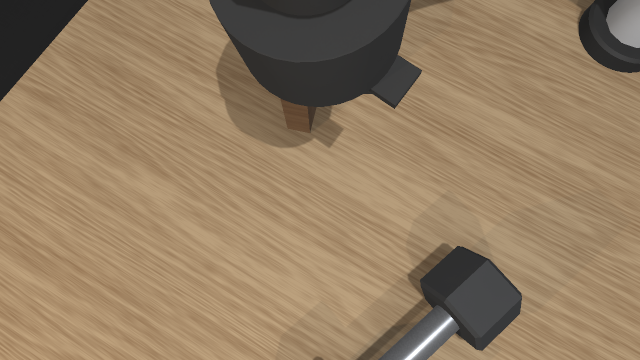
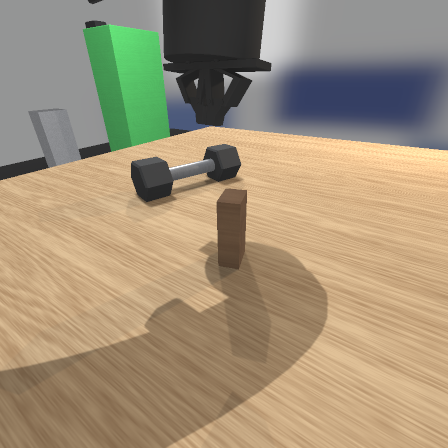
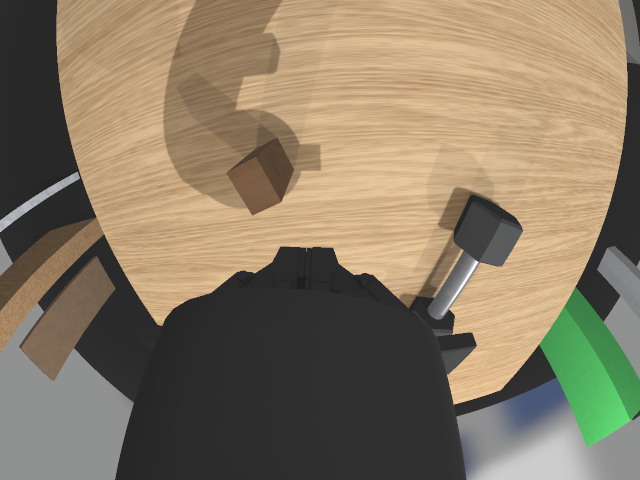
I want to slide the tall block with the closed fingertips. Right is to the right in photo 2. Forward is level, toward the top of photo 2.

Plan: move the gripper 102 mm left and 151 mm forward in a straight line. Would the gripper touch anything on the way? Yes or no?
No
